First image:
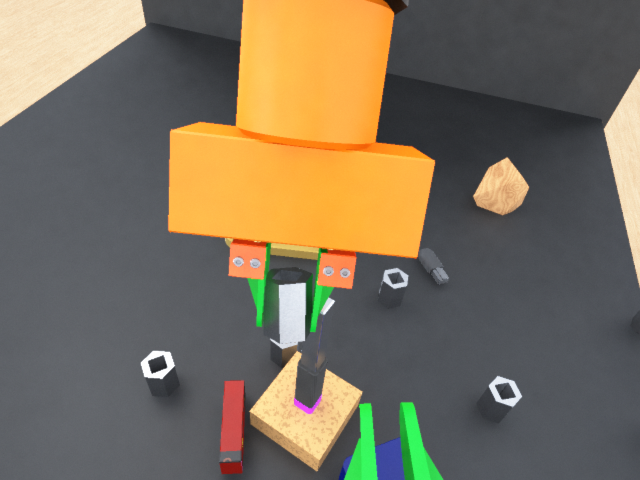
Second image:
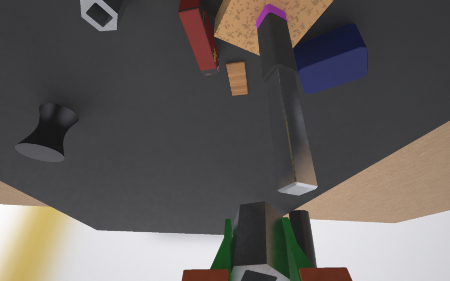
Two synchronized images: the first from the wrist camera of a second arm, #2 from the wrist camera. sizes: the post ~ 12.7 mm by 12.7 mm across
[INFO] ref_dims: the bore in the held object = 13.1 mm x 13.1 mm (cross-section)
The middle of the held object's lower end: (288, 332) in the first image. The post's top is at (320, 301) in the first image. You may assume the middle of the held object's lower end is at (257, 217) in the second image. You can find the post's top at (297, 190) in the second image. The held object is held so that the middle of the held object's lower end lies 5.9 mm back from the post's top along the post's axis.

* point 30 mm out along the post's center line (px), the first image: (325, 268)
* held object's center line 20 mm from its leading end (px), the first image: (288, 298)
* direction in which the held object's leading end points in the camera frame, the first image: [-0.01, 0.95, 0.30]
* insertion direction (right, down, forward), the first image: [-0.08, 0.69, 0.72]
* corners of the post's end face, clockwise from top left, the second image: (280, 192), (296, 185), (315, 188), (298, 195)
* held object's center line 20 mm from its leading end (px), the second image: (257, 252)
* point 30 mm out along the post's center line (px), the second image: (309, 268)
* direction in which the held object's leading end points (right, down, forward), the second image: [0.13, -0.51, 0.85]
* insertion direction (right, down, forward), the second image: [0.01, -0.86, 0.51]
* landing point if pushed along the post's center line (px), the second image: (257, 206)
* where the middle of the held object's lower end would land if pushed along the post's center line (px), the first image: (287, 338)

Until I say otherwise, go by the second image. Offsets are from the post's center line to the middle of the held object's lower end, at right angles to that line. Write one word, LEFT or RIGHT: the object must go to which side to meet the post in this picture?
RIGHT

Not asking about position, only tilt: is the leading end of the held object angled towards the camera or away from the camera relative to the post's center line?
away

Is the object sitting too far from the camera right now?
Yes

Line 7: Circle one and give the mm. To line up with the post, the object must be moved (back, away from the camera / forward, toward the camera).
Forward, toward the camera, 24.1 mm

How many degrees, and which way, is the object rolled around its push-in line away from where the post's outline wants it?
16° counterclockwise.

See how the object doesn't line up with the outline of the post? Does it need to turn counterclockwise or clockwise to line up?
clockwise
